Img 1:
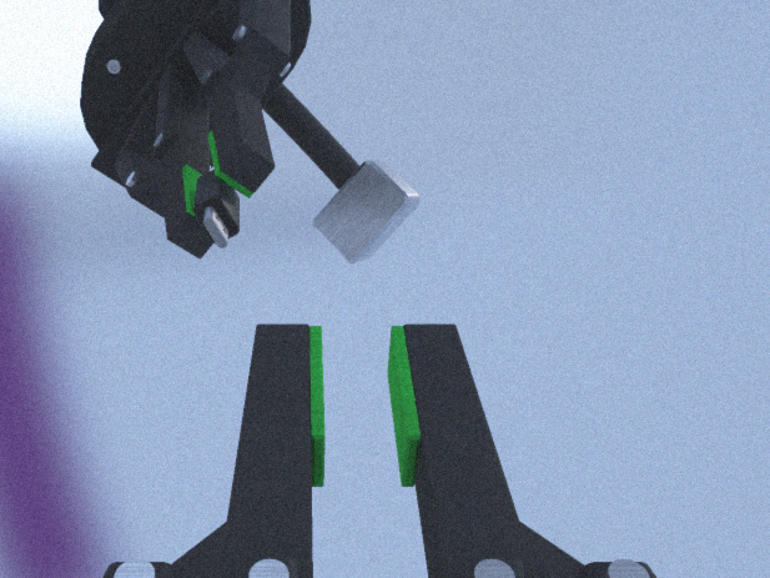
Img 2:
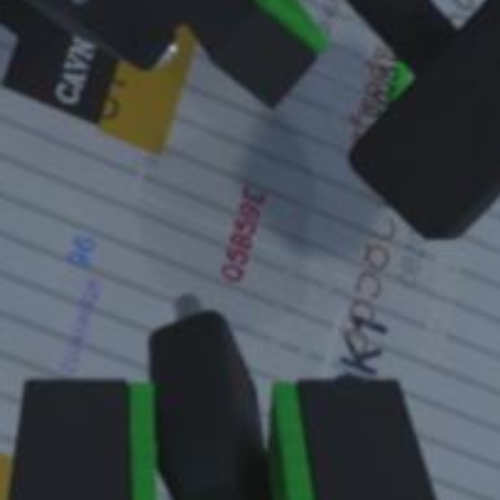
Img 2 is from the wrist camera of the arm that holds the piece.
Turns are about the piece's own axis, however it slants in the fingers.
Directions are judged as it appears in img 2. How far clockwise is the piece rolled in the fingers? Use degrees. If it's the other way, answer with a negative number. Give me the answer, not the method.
-23

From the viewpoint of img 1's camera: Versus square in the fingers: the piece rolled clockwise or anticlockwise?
Clockwise

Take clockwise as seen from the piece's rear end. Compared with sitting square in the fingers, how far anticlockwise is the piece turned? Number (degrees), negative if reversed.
+23
